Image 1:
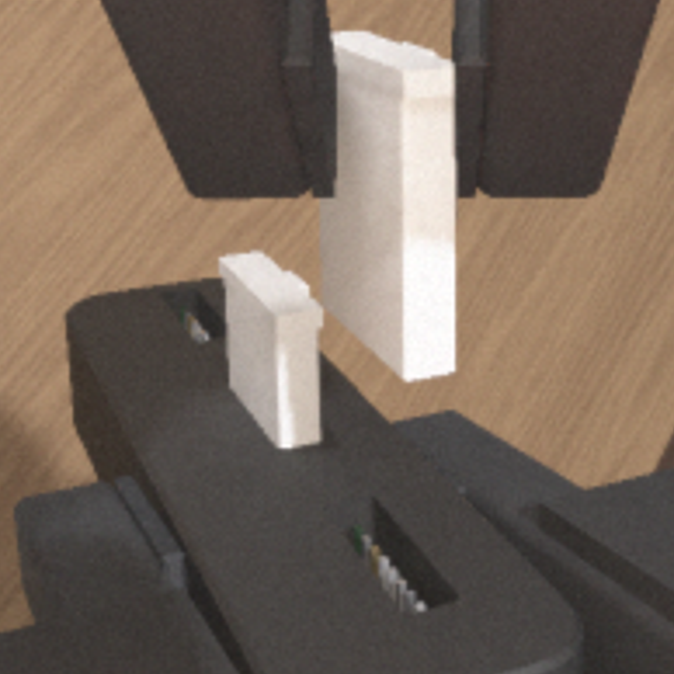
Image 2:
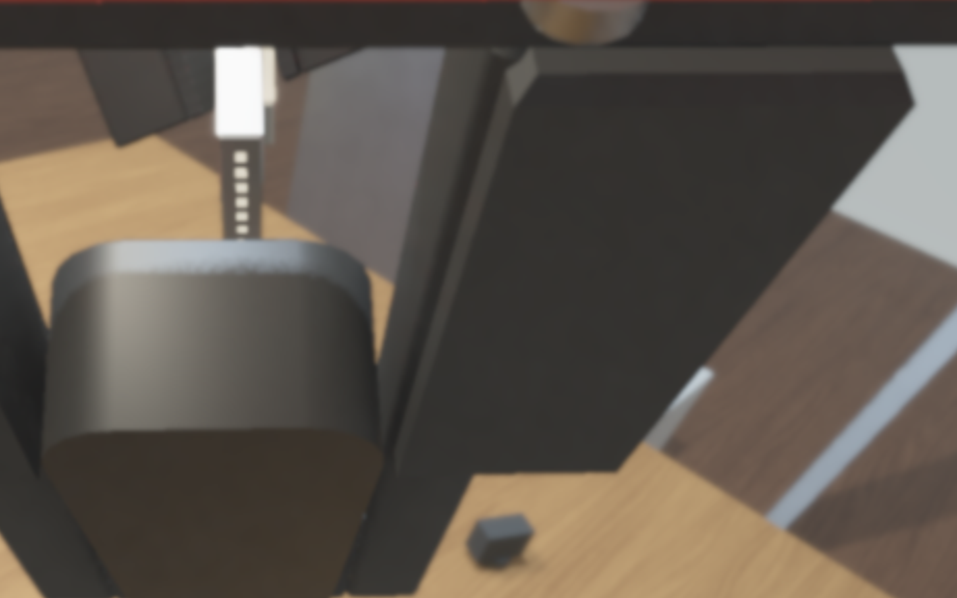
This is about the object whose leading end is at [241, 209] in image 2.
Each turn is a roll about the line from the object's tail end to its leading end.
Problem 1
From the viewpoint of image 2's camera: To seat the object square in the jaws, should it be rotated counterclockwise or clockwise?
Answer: counterclockwise

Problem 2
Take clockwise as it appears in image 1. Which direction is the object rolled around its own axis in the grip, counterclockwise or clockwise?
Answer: counterclockwise

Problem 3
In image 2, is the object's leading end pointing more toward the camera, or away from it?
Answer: toward

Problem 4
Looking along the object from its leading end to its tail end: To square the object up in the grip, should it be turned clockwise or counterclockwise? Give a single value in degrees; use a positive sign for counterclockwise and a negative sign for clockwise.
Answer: 25

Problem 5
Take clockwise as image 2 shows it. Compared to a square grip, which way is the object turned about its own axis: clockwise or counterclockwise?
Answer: clockwise
